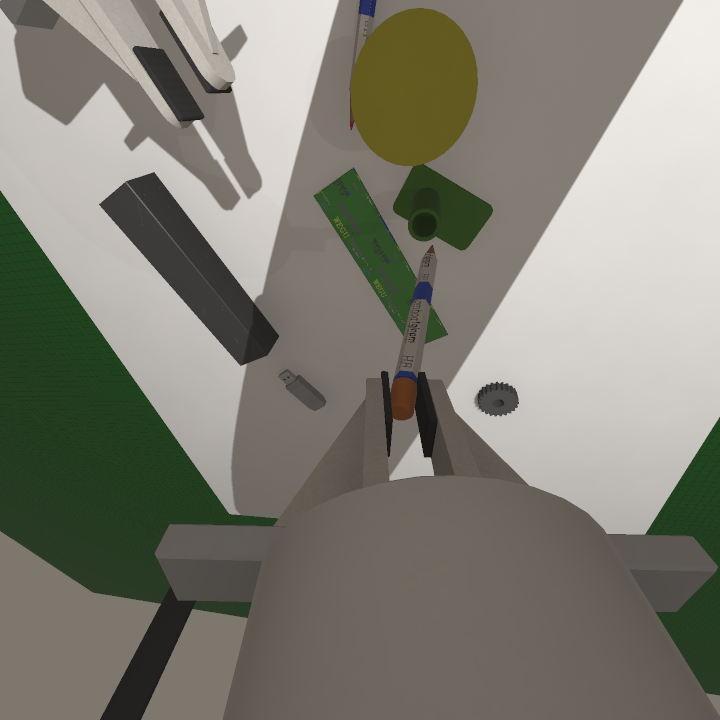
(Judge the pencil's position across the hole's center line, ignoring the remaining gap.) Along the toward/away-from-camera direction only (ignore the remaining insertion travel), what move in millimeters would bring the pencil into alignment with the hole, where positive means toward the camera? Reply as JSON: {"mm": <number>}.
{"mm": 10.1}

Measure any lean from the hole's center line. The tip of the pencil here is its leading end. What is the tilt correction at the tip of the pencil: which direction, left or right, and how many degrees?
Left, 3.5°

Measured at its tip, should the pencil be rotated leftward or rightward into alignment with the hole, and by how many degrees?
Leftward, 3.5°

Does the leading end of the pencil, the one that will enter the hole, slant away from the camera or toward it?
toward

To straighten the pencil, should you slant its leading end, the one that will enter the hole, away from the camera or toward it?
away

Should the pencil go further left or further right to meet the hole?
left

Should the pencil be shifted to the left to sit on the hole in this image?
Yes

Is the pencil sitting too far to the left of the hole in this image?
No
